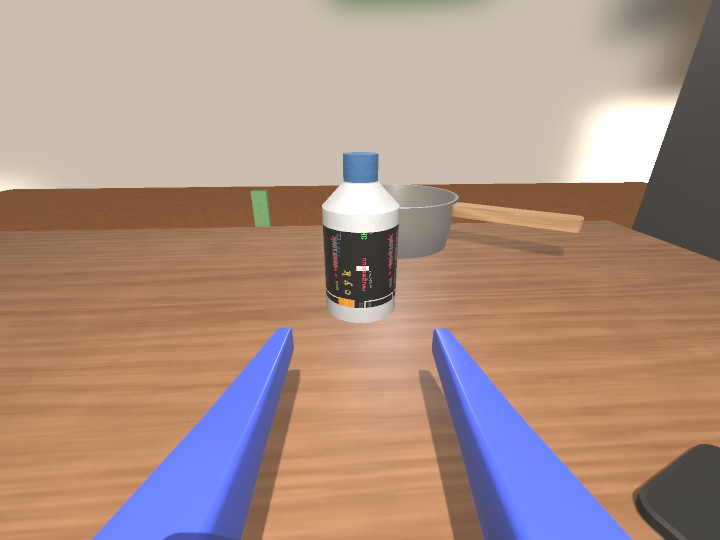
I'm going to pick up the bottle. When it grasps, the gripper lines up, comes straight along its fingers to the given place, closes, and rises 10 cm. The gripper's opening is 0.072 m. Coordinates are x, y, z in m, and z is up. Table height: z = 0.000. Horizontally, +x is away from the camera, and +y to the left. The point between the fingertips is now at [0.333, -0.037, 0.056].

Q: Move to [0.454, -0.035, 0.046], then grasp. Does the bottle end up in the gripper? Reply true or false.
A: true

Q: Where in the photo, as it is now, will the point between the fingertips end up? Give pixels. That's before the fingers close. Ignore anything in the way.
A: [360, 263]

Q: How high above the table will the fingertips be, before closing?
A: 0.046 m
